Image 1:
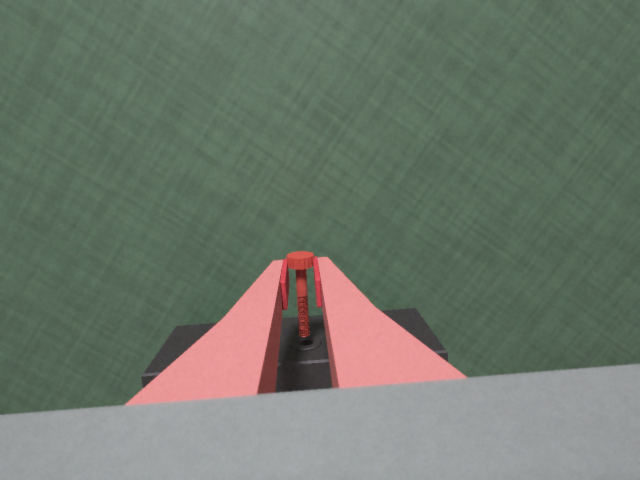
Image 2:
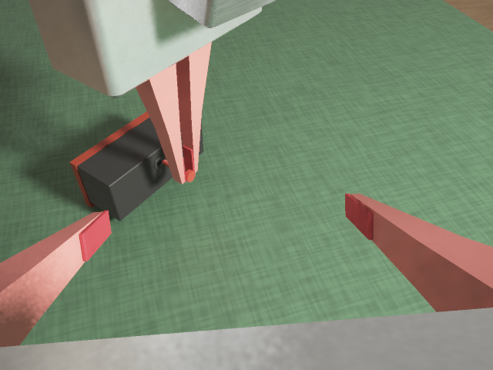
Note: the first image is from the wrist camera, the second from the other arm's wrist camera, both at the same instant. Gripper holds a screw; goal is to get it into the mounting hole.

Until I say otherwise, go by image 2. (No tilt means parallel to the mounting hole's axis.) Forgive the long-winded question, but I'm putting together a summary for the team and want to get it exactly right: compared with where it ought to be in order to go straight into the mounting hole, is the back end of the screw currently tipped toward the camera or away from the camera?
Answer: Toward

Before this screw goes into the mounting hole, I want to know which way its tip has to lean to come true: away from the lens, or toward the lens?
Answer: Toward the lens

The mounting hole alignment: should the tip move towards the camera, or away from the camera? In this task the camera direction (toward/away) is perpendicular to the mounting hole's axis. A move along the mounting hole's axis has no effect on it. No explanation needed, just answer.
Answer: away

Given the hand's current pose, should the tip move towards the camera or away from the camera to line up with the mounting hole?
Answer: away
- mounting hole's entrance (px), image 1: (305, 341)
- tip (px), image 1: (304, 334)
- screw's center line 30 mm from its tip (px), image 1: (300, 256)
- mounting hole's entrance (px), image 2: (159, 163)
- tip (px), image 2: (163, 161)
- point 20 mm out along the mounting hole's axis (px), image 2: (177, 173)
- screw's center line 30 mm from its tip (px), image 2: (190, 176)
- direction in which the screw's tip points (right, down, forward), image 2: [-0.80, -0.42, 0.42]
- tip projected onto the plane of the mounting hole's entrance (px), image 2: (159, 159)
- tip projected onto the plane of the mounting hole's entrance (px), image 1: (305, 347)
